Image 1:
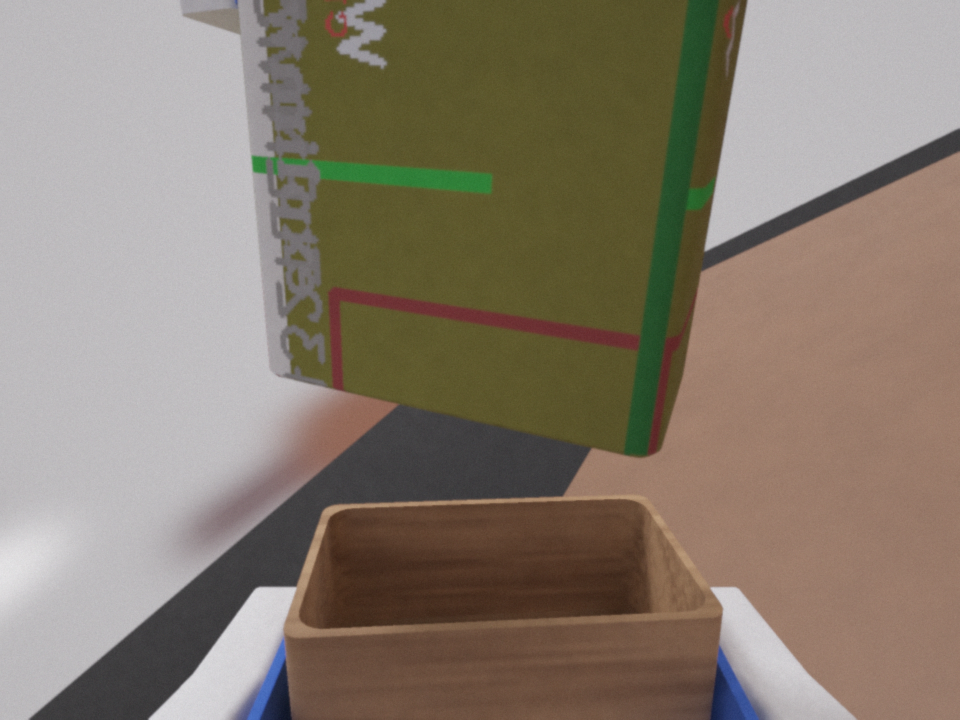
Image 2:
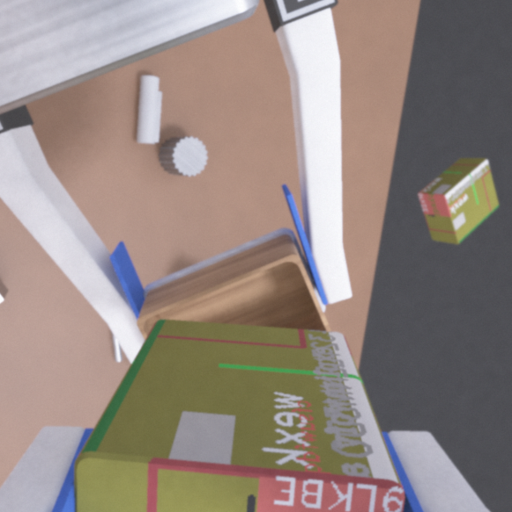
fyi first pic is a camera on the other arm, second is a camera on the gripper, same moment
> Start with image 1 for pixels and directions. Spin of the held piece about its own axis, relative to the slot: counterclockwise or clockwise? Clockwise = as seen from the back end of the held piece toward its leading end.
clockwise
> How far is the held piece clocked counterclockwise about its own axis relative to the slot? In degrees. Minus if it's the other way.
-27
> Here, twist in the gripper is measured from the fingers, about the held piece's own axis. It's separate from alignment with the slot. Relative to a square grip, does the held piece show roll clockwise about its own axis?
yes
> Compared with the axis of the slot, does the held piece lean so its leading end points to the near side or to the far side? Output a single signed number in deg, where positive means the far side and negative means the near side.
6
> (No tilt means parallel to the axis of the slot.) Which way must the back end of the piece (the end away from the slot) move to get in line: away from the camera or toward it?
Away from the camera
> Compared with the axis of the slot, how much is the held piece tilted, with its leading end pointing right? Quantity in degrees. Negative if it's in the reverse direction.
-2
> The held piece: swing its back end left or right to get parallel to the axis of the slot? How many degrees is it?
left, 2 degrees
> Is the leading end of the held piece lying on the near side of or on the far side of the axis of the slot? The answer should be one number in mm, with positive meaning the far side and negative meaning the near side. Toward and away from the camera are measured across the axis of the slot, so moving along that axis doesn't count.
1
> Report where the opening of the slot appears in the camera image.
(497, 552)
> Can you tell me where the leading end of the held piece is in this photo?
(480, 374)
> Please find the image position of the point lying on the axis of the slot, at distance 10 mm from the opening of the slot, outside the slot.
(497, 491)
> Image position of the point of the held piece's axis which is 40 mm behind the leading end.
(495, 52)
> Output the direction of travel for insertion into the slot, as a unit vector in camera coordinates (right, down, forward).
[0.00, 0.96, 0.26]
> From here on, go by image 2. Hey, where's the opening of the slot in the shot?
(235, 330)
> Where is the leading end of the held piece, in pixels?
(246, 373)
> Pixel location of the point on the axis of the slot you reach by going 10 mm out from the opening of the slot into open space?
(235, 345)
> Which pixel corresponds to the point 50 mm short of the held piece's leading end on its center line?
(236, 493)
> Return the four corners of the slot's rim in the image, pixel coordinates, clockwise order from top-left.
(139, 321), (295, 257), (330, 339), (179, 397)
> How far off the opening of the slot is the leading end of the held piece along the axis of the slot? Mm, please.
27 mm
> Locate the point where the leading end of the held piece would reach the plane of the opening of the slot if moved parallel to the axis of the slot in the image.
(243, 329)
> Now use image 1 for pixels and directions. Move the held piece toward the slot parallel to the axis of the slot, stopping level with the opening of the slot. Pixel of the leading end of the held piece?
(480, 550)
